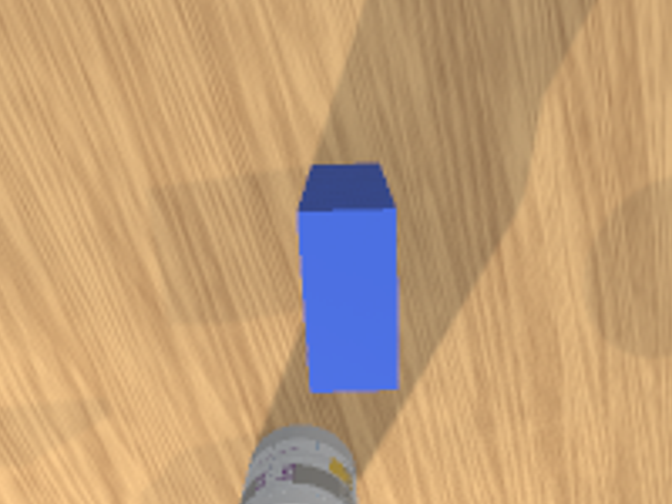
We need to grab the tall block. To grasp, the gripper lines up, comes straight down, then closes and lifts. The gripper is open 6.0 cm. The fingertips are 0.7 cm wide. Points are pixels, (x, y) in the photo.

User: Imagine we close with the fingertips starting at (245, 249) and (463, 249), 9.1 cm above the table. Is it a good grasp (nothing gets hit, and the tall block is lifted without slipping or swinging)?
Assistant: Yes.
